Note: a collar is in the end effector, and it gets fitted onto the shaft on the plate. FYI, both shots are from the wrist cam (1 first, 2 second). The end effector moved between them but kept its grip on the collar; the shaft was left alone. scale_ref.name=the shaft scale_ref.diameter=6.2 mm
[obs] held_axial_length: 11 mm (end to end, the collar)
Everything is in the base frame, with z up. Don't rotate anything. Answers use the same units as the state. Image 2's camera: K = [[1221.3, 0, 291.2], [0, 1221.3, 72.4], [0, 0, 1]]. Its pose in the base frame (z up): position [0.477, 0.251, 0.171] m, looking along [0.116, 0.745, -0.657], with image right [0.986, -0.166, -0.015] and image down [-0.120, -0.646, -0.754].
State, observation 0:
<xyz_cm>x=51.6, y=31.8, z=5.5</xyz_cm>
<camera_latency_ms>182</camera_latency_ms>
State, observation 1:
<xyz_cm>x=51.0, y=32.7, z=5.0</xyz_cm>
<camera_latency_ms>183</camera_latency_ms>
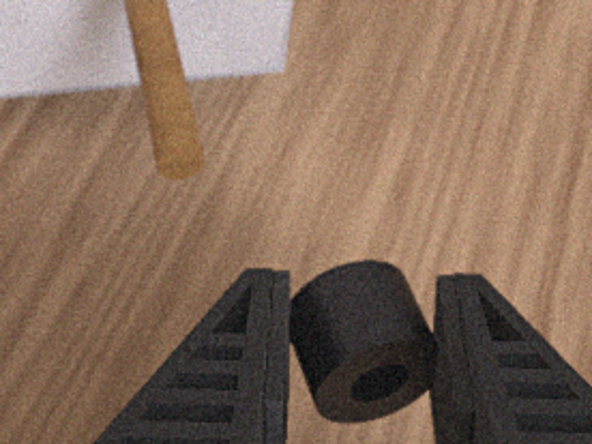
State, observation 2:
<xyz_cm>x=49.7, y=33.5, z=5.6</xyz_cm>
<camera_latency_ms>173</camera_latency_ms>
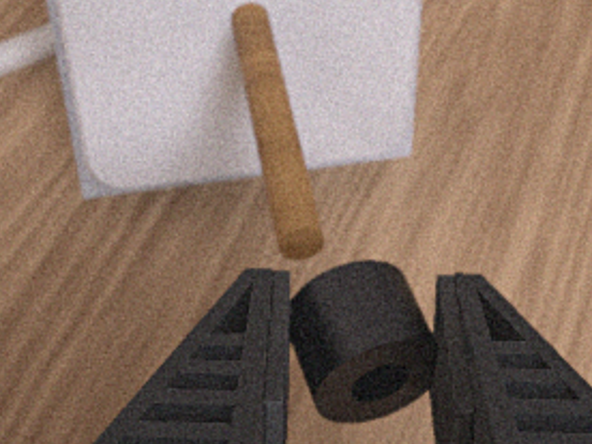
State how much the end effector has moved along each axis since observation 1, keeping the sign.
x=-1.3, y=0.8, z=0.6
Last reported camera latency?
173 ms
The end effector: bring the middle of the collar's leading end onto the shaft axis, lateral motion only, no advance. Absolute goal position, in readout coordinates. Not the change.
x=49.5, y=33.5, z=4.8
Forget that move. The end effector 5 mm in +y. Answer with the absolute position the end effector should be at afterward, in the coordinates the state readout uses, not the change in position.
x=49.7, y=34.0, z=5.6
